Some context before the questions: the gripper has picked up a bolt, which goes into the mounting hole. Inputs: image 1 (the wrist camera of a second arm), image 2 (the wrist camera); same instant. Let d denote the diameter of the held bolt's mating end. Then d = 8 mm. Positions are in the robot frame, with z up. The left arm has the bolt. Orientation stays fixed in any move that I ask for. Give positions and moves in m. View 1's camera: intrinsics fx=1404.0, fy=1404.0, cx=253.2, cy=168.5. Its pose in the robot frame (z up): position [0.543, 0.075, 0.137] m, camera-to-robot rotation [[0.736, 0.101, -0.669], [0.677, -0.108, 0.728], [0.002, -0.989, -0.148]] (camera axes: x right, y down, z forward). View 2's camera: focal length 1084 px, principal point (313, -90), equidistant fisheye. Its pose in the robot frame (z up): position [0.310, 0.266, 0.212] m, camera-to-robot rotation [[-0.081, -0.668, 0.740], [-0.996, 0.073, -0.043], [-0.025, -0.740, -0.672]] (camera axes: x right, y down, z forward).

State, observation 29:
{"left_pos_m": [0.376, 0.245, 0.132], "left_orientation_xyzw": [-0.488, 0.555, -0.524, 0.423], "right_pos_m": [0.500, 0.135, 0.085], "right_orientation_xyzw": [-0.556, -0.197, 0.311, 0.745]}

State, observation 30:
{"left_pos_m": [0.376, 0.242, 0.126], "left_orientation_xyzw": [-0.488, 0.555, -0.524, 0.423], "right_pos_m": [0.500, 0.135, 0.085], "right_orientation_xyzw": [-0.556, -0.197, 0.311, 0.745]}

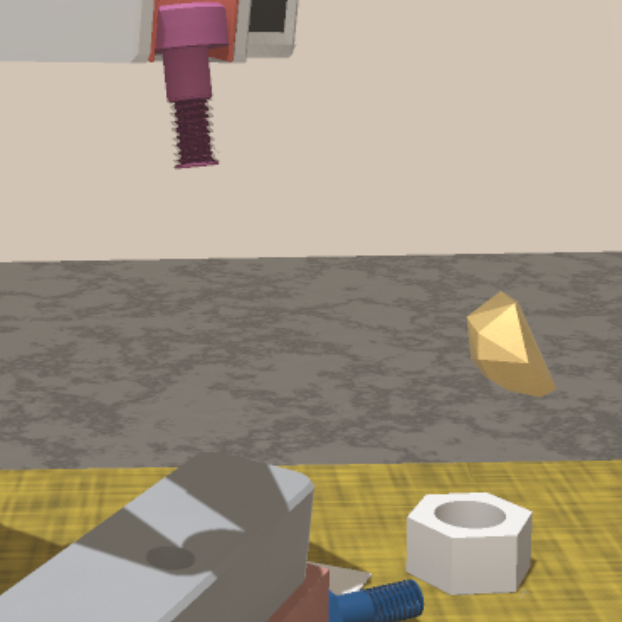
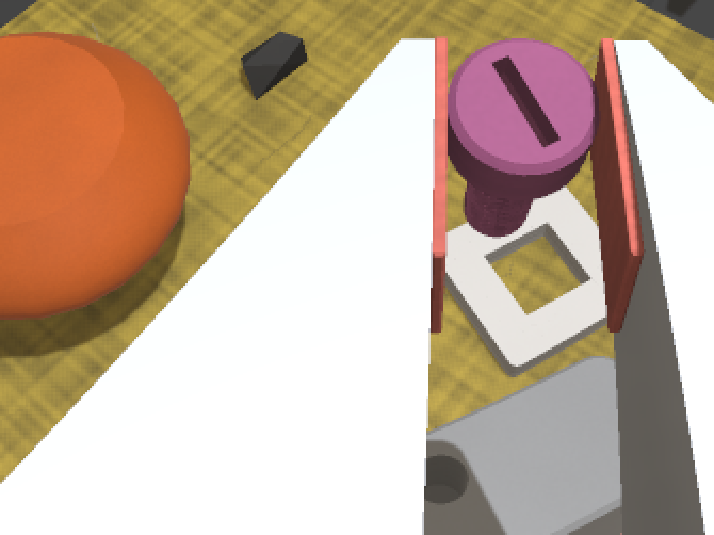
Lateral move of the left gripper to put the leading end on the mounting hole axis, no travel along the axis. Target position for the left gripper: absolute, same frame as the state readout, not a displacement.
[0.373, 0.247, 0.126]
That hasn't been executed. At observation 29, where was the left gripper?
[0.376, 0.245, 0.132]
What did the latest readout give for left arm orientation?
[-0.488, 0.555, -0.524, 0.423]
